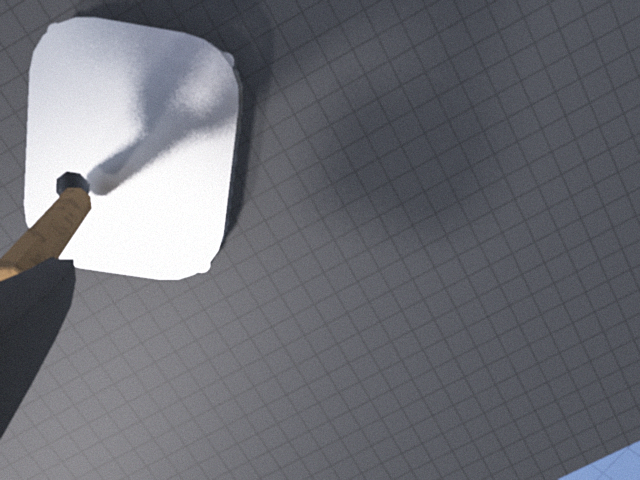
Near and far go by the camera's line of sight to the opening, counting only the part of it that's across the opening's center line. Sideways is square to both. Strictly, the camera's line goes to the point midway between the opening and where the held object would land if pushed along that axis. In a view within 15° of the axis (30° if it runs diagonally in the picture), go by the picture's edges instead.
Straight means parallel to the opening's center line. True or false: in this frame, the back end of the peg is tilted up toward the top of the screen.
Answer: False
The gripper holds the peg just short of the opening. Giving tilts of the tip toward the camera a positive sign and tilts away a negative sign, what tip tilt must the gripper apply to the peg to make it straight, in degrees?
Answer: +6°
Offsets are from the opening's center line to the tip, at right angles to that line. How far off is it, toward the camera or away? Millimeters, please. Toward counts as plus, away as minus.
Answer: +3.4 mm
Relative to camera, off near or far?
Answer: Near
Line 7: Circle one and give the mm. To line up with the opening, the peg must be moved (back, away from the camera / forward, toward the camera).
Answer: Back, away from the camera, 3.4 mm
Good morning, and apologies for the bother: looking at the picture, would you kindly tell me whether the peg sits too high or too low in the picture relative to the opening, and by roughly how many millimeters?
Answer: Too low, by 3.9 mm
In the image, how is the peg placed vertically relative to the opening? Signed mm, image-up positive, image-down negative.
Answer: -3.9 mm
